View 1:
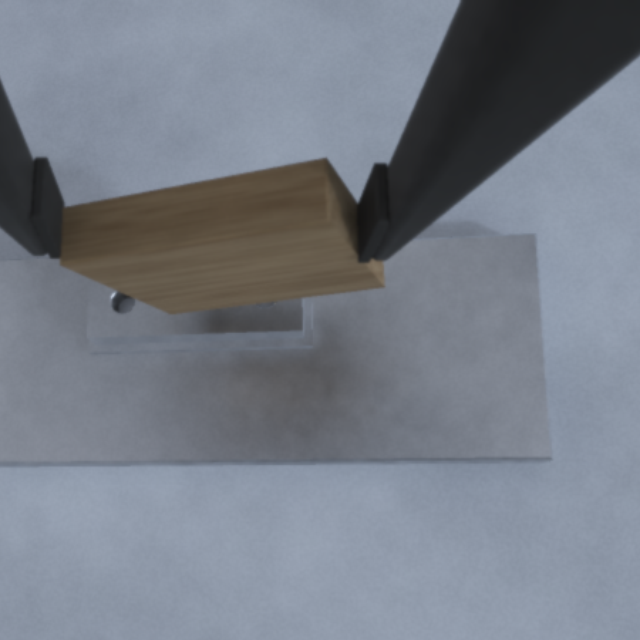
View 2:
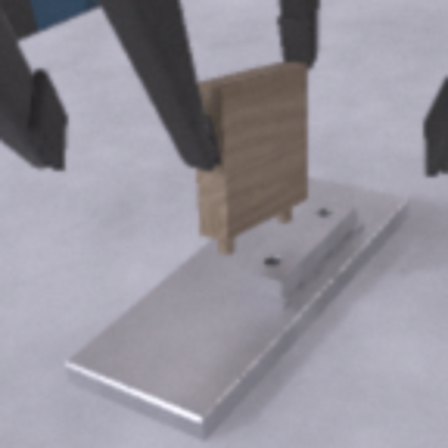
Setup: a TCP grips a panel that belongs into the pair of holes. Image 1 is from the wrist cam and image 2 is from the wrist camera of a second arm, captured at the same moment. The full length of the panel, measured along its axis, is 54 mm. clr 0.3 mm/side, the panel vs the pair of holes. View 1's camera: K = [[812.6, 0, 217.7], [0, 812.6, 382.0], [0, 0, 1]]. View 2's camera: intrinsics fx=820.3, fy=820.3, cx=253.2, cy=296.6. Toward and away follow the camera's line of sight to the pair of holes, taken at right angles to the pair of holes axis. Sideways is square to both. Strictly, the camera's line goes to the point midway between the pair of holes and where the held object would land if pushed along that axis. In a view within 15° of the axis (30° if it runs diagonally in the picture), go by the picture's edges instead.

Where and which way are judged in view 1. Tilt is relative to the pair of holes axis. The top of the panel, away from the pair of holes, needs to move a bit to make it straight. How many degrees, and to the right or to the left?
13.3° to the right
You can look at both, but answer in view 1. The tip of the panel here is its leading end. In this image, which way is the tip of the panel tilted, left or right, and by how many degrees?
Right, 13.3 degrees
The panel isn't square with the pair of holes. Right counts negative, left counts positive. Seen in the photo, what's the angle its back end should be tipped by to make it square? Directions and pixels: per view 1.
-13.3°
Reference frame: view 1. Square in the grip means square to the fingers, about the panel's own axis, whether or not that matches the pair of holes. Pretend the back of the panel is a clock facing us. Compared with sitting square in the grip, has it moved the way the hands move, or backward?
It has moved backward, 2.9°.
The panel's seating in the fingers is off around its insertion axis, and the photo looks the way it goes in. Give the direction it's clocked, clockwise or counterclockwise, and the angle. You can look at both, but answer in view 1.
counterclockwise, 2.9°
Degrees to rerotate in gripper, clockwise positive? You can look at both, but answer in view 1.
+2.9°
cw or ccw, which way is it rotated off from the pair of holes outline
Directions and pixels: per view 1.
ccw
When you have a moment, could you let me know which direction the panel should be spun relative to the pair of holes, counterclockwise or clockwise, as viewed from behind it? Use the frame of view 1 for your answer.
Clockwise
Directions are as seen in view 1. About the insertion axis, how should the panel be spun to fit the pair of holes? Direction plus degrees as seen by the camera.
CW 1.5°
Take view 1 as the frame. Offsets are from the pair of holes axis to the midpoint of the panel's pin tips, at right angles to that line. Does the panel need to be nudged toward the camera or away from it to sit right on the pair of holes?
Away from it
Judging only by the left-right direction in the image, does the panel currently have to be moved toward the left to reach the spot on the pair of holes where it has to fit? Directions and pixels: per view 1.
Yes
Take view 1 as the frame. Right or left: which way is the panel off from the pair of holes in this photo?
It's off to the right.
